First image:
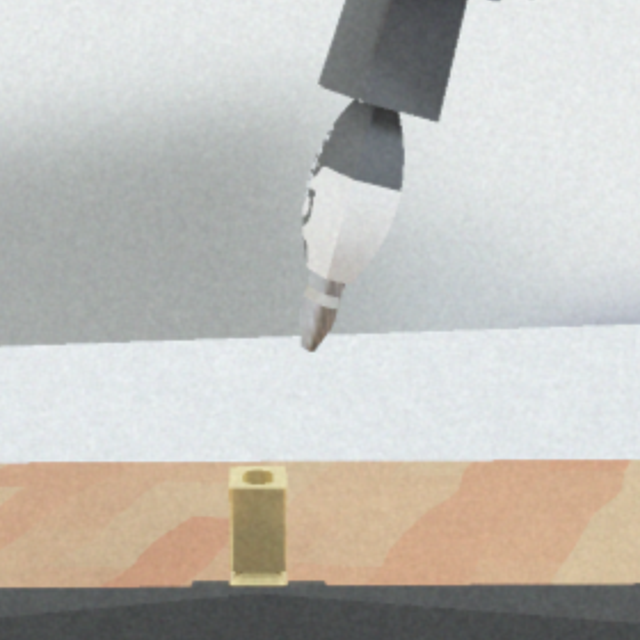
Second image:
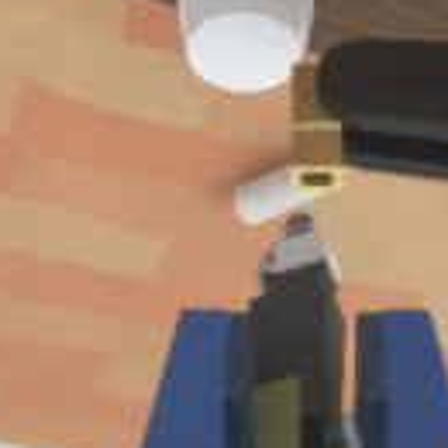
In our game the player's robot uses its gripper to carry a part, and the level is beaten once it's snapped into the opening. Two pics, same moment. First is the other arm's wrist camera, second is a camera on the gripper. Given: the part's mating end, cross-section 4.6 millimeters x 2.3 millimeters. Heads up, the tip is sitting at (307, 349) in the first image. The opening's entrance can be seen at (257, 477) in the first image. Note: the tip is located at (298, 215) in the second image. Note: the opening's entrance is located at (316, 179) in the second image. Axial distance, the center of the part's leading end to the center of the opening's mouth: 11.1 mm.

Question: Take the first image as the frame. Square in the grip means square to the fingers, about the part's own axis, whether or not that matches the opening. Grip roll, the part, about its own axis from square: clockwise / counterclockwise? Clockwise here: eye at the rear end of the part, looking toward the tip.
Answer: Counterclockwise
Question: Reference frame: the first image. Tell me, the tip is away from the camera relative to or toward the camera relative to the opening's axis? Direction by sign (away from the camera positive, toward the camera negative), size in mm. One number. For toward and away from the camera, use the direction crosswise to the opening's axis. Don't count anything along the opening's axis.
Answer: 2.7
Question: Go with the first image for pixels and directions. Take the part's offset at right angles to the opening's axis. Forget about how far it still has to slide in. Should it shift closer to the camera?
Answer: Yes
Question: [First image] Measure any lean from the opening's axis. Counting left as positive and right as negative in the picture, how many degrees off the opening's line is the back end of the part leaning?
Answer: -16°
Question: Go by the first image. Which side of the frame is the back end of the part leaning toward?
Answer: Right
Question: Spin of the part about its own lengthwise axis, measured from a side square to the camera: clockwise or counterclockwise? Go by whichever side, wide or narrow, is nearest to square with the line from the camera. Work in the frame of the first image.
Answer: Counterclockwise
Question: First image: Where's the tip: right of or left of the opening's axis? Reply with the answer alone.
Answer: Right
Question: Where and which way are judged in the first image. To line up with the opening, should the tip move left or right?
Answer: Left
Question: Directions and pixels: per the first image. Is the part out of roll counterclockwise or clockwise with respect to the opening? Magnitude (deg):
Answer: Counterclockwise, 20°
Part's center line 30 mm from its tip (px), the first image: (403, 8)
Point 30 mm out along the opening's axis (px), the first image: (255, 134)
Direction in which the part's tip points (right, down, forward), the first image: [-0.27, 0.91, 0.31]
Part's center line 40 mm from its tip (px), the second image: (296, 411)
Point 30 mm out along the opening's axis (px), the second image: (319, 347)
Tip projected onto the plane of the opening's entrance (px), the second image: (298, 157)
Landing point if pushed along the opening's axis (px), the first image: (307, 469)
